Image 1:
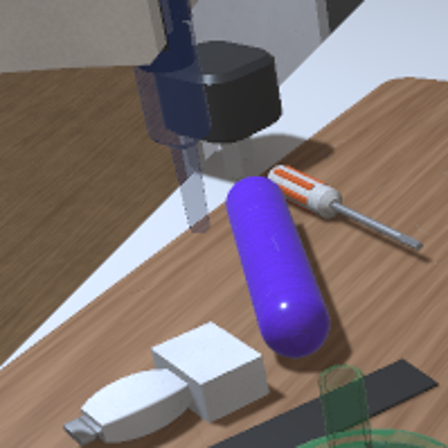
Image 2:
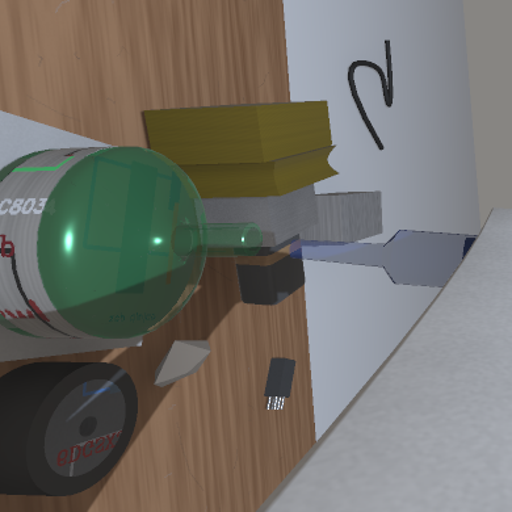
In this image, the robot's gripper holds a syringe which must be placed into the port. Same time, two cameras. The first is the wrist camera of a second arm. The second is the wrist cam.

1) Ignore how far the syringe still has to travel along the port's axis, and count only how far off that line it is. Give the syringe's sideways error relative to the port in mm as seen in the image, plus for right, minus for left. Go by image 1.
-23.3 mm

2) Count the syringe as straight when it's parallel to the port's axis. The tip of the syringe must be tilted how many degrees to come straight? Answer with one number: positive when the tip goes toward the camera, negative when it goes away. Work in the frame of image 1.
+8°

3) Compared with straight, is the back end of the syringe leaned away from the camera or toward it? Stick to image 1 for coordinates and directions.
Toward the camera

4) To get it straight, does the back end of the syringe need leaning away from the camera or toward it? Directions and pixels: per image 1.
Away from the camera

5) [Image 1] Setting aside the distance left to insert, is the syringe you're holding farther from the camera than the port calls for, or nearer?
Farther

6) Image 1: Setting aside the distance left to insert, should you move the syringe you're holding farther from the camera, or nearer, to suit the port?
Nearer

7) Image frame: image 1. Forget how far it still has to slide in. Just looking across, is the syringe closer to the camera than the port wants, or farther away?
farther away
